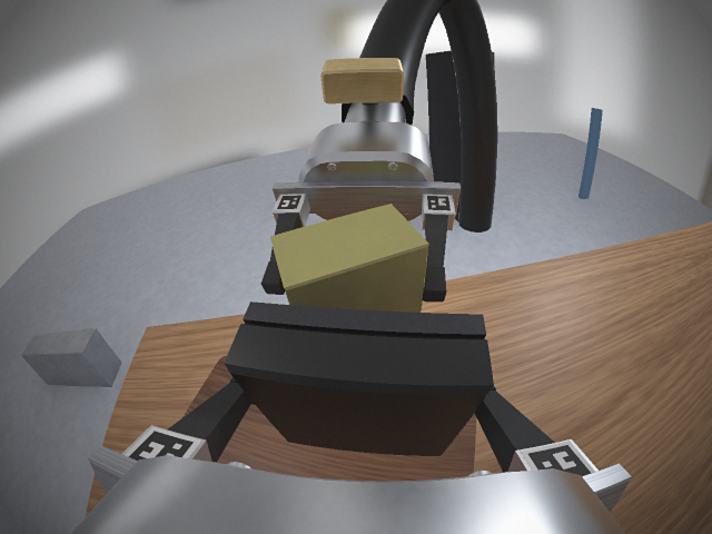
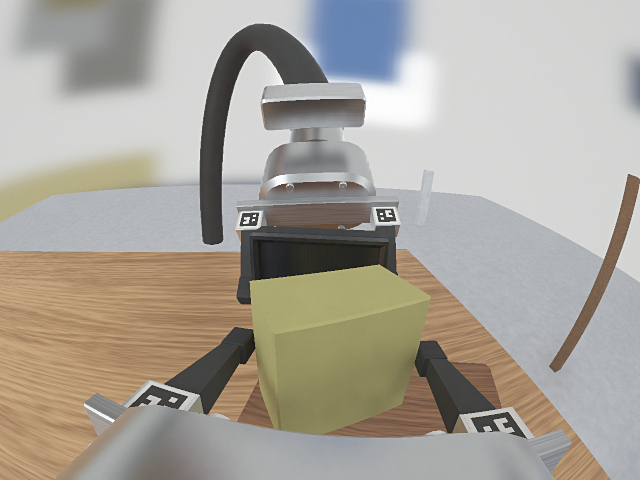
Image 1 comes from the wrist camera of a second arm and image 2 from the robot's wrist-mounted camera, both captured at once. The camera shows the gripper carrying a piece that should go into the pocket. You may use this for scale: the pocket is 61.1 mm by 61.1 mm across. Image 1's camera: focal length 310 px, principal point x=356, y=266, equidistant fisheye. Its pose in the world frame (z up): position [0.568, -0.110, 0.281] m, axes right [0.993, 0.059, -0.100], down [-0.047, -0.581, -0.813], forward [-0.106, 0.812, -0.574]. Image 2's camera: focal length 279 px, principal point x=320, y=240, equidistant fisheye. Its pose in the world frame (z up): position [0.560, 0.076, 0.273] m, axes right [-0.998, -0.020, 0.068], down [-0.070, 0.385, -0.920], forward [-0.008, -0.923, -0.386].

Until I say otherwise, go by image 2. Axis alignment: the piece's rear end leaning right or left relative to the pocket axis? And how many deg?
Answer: right, 28°
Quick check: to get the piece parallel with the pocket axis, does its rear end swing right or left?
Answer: left
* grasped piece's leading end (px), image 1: x=365, y=315
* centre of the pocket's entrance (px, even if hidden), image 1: x=366, y=368
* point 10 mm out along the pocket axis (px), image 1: x=369, y=346
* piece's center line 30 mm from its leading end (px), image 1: x=342, y=271
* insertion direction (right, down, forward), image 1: [-0.12, 0.67, -0.73]
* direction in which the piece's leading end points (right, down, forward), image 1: [0.35, 0.61, -0.71]
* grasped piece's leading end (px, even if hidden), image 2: x=317, y=330
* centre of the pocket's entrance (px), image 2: x=316, y=302
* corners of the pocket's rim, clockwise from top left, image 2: x=256, y=243, x=380, y=249, x=368, y=351, x=263, y=343
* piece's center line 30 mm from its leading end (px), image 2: x=349, y=373
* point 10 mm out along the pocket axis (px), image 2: x=314, y=311
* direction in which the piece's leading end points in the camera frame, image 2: [-0.39, -0.27, 0.88]
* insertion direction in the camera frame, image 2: [0.09, -0.27, 0.96]
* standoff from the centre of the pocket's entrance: 25 mm
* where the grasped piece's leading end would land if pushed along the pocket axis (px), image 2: x=322, y=303
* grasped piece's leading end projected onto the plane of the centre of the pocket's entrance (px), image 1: x=358, y=368
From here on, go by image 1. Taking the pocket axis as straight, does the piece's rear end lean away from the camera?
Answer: yes
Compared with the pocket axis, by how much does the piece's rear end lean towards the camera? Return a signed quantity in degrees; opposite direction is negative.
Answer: -4
